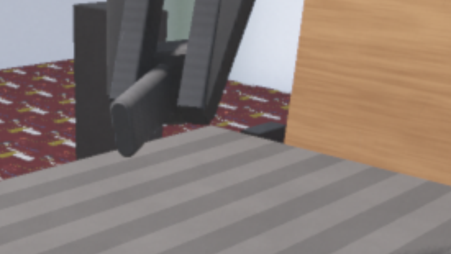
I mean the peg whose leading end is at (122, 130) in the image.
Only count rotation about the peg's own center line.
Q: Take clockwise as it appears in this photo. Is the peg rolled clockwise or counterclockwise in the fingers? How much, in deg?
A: 10 deg counterclockwise
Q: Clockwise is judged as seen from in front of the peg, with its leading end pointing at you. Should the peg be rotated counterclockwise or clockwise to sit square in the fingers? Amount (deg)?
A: 10 deg clockwise
